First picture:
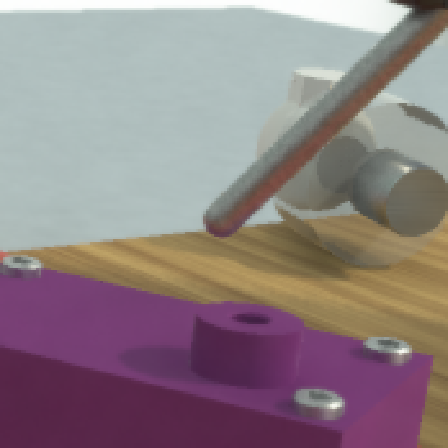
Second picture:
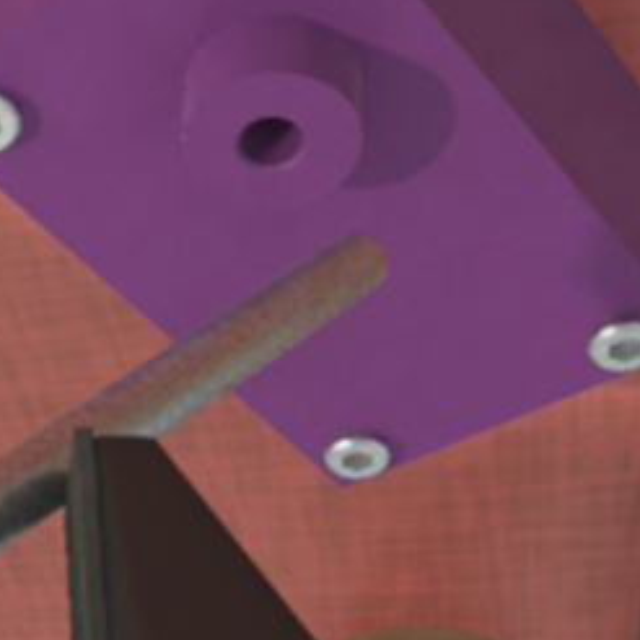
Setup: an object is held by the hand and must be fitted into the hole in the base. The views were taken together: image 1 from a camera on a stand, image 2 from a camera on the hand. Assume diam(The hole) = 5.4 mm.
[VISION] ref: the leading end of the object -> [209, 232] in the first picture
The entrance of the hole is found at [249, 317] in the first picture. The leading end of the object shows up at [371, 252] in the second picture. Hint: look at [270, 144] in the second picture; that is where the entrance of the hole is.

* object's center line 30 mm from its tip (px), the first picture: [377, 68]
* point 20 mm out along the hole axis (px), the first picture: [270, 175]
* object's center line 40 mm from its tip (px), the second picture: [43, 473]
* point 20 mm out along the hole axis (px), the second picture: [269, 317]
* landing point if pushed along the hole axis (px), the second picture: [366, 150]
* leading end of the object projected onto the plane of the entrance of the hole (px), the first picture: [197, 318]
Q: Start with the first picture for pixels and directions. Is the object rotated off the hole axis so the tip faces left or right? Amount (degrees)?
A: left, 38 degrees
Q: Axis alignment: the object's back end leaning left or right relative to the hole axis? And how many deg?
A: right, 38 degrees
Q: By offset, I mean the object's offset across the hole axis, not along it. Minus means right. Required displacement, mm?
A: -7.0 mm
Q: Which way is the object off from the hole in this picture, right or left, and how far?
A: Left, 7.0 mm
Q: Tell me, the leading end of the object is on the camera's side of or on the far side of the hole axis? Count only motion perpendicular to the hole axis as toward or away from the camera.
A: camera's side
